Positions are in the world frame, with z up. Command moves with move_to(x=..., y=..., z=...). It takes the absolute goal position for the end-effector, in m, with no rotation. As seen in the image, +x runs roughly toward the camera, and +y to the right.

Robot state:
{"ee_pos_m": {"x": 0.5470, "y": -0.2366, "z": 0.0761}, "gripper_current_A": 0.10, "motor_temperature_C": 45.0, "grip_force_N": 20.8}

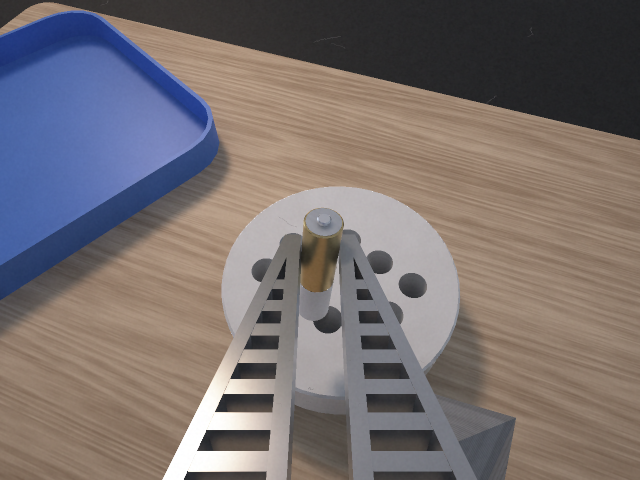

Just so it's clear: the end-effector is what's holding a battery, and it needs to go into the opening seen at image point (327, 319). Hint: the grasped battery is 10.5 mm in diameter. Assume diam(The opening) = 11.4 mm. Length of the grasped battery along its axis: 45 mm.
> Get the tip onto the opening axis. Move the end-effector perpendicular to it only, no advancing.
move_to(x=0.5426, y=-0.2305, z=0.0761)
